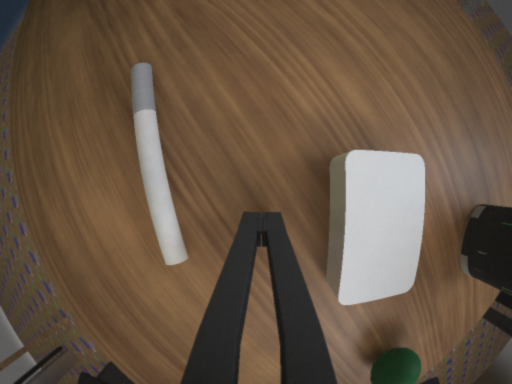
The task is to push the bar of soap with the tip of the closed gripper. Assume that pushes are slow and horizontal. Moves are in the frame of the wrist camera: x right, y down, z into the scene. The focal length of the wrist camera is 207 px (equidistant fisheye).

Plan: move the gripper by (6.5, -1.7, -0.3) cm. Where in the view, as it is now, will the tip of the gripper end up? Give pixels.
(366, 191)

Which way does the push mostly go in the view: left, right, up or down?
right

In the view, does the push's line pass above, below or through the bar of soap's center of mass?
Above it

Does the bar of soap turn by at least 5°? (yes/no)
yes
